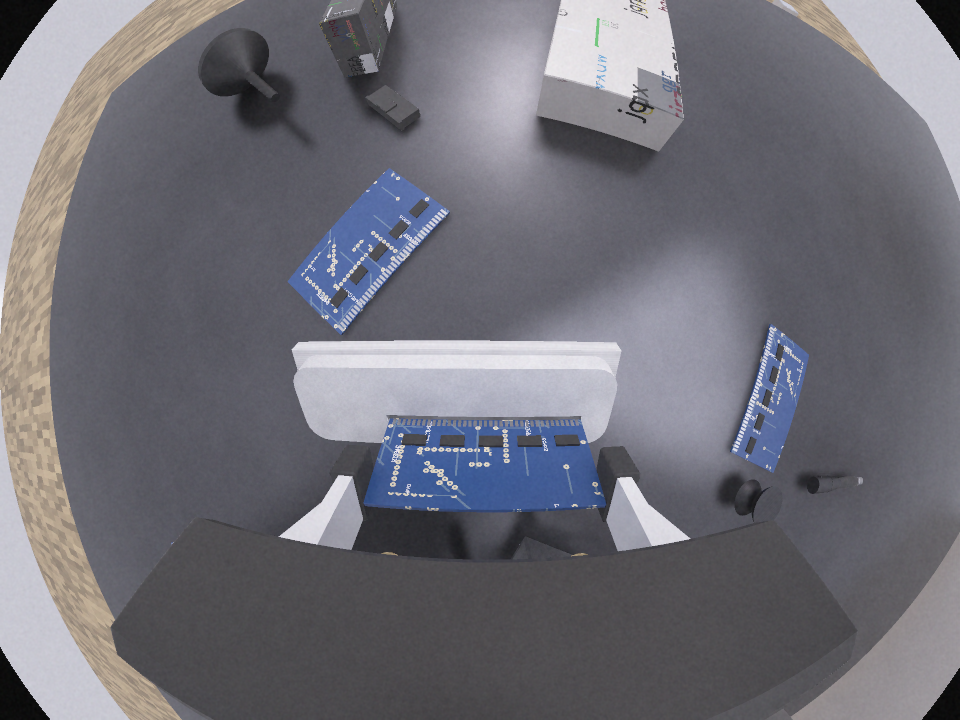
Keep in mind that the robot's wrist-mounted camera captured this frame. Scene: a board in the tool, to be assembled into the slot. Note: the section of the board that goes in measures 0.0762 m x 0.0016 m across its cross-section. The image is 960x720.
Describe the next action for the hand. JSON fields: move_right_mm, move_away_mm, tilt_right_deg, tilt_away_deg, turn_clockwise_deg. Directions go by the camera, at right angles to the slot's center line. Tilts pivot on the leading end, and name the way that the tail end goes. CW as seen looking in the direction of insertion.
{"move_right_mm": -0.4, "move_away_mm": -0.5, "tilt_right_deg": 0, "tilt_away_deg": 0, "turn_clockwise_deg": 0}
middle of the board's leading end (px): x=485, y=421
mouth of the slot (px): x=484, y=420
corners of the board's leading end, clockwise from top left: x=393, y=418, x=576, y=419, x=576, y=422, x=394, y=421
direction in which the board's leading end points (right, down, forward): [0.00, -0.52, 0.85]
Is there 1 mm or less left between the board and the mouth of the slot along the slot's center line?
yes
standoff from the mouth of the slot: 0.2 mm
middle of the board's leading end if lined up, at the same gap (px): x=484, y=420
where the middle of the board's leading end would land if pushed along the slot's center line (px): x=485, y=421
